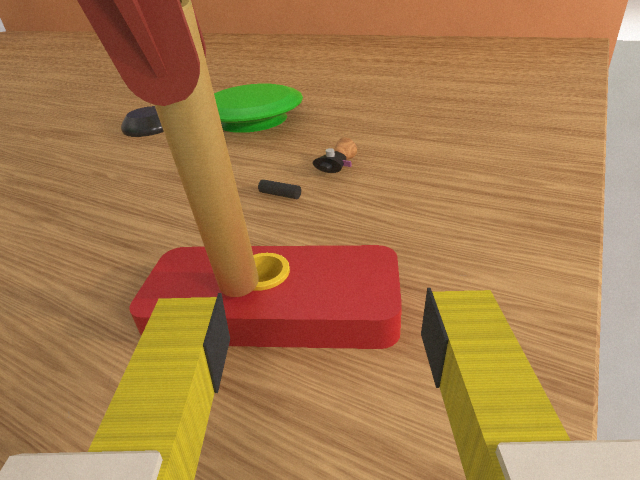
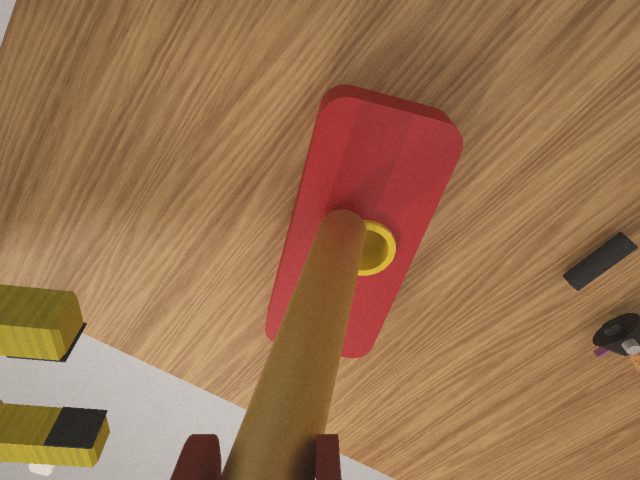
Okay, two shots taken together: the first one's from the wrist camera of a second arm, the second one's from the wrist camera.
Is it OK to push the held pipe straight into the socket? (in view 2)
No. Swing the held pipe's back end 10° right, pivoting on its tip. Move the held pipe 8.0 mm right and 12.6 mm away from the camera. Then guide it straight in.
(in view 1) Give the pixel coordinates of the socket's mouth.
x=262, y=268
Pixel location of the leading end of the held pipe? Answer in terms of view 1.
x=238, y=281
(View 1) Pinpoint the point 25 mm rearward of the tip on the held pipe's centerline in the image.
x=228, y=245
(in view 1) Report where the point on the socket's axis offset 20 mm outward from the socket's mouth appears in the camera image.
x=255, y=236
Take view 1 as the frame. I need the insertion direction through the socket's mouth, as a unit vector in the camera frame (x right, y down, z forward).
[0.08, 0.82, 0.56]
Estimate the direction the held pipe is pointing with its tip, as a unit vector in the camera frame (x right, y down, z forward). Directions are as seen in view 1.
[0.06, 0.71, 0.70]
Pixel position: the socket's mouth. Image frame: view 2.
x=363, y=250
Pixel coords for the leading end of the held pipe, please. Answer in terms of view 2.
x=343, y=230
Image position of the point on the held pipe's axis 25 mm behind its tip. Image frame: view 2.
x=332, y=264
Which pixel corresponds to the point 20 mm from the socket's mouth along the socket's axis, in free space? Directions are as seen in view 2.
x=367, y=279
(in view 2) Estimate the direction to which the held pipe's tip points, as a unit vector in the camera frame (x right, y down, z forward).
[0.20, -0.52, 0.83]
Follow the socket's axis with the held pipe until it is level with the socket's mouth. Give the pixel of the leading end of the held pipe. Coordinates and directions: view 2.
x=342, y=227
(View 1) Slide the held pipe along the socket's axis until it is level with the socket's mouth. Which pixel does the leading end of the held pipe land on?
x=239, y=283
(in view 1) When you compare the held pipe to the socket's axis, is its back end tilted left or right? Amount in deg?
2° left
